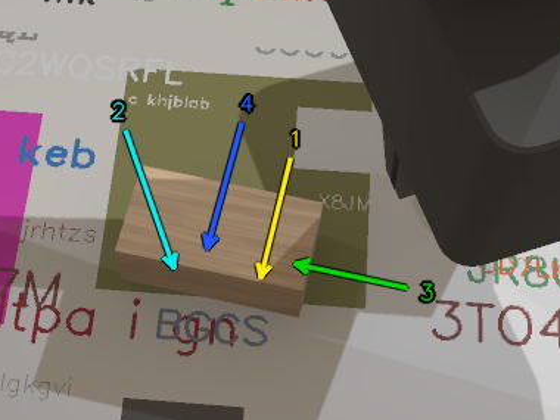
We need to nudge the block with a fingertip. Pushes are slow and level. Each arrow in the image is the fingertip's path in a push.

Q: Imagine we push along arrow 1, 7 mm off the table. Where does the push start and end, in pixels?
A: From [290, 159] to [260, 276]

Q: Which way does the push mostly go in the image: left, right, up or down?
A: down

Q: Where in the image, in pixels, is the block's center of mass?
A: [220, 241]

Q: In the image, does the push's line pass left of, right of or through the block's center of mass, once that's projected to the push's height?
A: Right of it

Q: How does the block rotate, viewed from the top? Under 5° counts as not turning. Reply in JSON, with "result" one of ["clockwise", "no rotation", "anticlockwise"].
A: {"result": "clockwise"}
